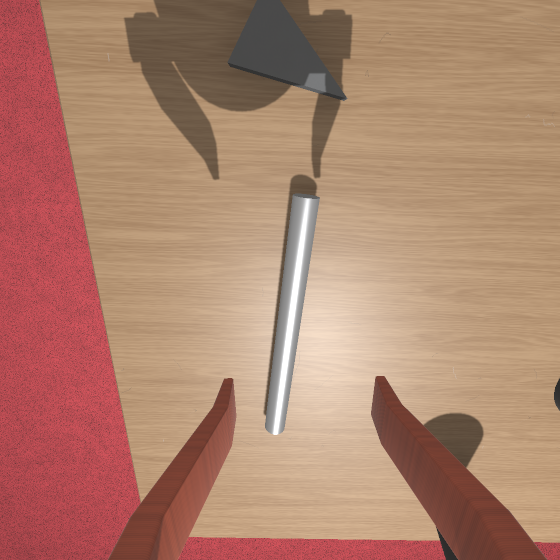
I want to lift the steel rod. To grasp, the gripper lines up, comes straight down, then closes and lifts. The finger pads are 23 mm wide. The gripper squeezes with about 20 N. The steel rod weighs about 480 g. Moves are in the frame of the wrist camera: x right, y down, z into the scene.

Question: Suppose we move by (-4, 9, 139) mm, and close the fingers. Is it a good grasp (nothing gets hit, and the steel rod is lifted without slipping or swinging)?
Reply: Yes.

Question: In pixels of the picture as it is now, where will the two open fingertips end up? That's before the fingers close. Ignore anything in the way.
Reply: (252, 350) and (323, 349)

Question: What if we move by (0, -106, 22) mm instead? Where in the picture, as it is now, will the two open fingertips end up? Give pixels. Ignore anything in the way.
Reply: (240, 177) and (360, 175)

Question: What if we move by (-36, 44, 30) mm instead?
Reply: (176, 459) and (291, 458)
